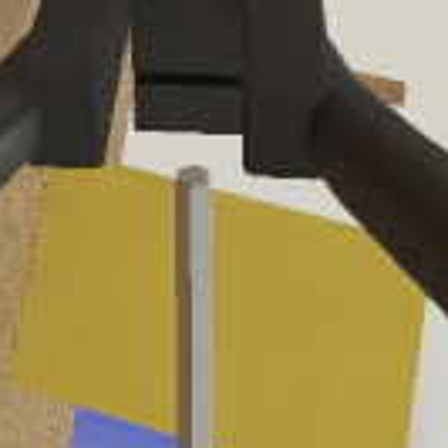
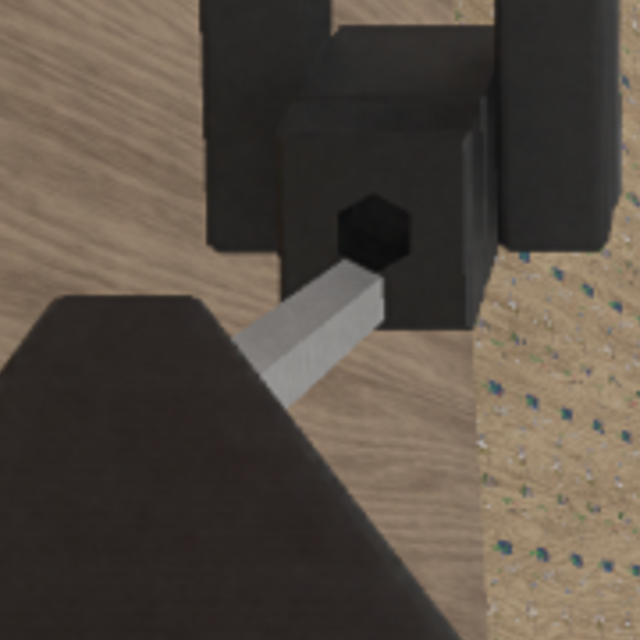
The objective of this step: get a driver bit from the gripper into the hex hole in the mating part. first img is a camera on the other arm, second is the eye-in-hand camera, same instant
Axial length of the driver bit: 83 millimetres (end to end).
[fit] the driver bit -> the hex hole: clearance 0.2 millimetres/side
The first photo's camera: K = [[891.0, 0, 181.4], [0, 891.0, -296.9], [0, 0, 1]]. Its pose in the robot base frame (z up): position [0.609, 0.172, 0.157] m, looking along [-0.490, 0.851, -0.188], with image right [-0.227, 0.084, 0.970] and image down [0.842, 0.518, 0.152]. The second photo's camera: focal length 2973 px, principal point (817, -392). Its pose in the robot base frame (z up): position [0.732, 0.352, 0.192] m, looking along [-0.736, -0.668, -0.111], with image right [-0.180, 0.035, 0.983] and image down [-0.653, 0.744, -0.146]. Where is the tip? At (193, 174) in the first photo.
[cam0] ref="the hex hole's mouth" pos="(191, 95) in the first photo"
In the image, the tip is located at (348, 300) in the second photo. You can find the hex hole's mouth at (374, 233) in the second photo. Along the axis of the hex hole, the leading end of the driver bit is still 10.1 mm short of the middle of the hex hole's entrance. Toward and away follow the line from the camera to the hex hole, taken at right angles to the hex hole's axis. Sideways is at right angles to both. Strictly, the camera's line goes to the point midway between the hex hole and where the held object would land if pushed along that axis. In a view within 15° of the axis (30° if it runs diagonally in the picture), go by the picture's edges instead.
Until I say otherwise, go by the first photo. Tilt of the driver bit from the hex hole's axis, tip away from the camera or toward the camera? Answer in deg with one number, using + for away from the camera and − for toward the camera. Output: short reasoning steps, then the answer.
Tip at (193, 174)
20 mm back along its center line: (194, 354)
If it were straight, that would be at (194, 316)
The difference has a component of 41.5 px toward the camera
At about 8.89 px/mm, that's 41.5 / 8.89 = 4.7 mm
Its rear end leans asin(4.7 / 20) = 14° that way, so its tip points away from the camera
Answer: 14

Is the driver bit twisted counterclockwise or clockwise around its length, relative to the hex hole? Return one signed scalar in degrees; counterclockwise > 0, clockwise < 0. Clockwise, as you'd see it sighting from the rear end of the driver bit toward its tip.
5
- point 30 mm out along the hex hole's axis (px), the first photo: (193, 316)
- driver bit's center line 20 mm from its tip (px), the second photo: (283, 352)
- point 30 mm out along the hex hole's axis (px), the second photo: (275, 457)
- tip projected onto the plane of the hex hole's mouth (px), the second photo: (376, 235)
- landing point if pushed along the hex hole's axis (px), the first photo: (192, 95)
